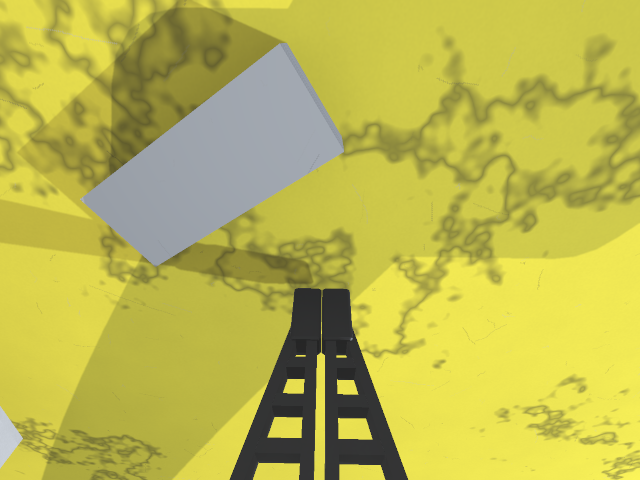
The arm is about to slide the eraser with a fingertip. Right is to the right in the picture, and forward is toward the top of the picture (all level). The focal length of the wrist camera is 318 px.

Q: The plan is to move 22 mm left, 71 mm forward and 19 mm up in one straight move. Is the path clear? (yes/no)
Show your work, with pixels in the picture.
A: Path of the gripper's tip: [321, 296] to [169, 13]
Height above the table: 7 mm to 26 mm
Nothing is in the way.
Answer: yes
